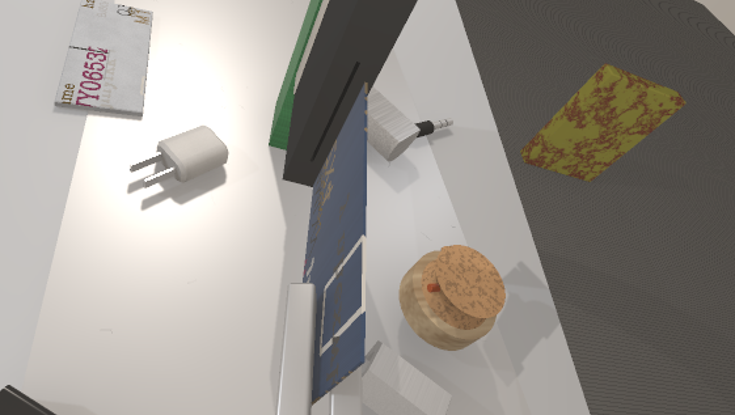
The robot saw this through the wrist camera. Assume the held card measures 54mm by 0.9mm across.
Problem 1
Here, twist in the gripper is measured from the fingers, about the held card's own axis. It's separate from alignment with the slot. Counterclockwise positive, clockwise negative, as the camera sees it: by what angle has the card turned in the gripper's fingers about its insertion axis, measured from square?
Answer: -20°
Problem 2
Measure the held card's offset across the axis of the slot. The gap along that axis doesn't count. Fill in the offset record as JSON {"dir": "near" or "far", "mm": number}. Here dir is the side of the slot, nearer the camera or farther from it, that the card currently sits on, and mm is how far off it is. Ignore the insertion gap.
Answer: {"dir": "near", "mm": 6.9}
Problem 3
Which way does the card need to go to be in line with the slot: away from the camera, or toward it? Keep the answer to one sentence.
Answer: It needs to go away from the camera.
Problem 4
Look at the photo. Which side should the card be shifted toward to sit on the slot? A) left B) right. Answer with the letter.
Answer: A
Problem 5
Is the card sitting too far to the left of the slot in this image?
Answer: No
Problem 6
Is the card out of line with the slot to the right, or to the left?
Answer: right
